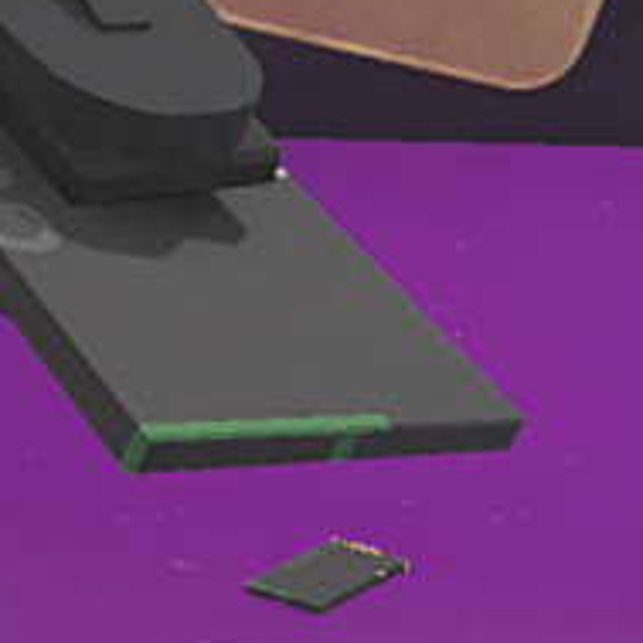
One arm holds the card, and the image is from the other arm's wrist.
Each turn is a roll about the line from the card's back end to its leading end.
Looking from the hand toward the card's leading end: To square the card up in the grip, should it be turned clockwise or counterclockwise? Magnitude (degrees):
11° clockwise
